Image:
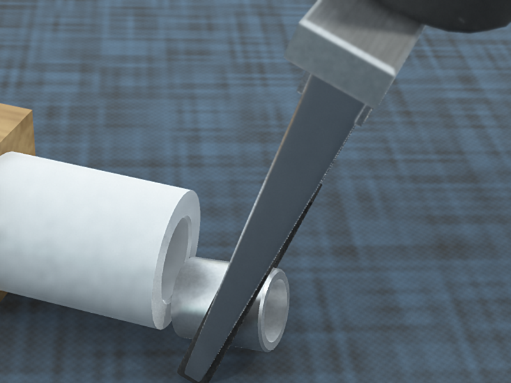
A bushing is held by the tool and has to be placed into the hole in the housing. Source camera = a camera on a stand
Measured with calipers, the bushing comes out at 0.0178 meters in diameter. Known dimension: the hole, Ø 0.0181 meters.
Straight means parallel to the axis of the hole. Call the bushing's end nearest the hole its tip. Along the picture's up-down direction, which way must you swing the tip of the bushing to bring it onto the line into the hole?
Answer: Upward
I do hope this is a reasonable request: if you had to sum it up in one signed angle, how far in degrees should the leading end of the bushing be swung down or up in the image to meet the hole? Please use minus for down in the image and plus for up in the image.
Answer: +4°
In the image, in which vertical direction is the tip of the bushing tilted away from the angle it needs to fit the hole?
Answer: Down
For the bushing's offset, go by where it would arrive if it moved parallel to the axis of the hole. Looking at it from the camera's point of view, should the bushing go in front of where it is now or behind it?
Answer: front
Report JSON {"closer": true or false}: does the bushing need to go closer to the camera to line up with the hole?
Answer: {"closer": true}
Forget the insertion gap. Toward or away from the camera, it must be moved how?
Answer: Toward the camera
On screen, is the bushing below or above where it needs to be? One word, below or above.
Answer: below
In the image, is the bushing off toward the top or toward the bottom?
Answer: Bottom
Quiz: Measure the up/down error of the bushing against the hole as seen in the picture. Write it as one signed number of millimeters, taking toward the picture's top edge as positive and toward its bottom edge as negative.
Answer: -7 mm
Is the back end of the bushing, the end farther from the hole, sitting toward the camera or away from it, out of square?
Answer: Toward the camera
